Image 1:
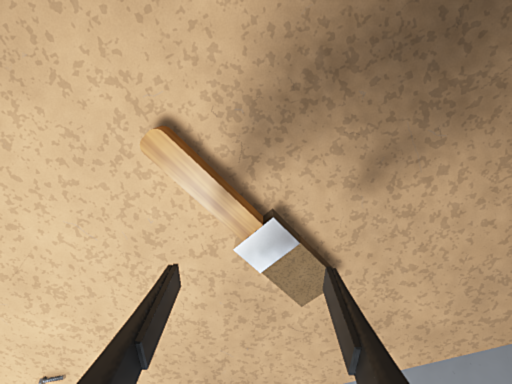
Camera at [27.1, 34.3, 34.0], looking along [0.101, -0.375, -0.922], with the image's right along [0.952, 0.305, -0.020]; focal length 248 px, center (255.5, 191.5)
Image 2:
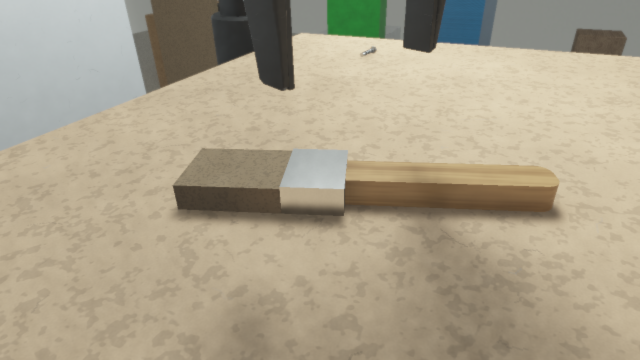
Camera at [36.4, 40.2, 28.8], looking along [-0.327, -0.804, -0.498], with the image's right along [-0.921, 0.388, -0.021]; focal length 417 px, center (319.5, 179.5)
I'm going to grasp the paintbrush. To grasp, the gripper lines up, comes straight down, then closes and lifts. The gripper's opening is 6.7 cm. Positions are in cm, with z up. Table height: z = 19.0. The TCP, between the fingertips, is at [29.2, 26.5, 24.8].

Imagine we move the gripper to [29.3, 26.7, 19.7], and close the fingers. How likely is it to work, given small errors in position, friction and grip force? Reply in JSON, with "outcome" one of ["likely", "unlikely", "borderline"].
{"outcome": "likely"}

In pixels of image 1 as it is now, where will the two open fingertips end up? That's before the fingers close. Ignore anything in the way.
[204, 218] and [307, 220]

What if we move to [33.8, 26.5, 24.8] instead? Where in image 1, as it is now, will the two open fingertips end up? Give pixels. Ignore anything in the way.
[273, 298] and [411, 301]

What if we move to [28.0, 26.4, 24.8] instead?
[154, 269] and [299, 272]

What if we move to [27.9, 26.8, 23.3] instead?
[165, 243] and [295, 245]

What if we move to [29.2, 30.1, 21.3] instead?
[212, 179] and [336, 181]
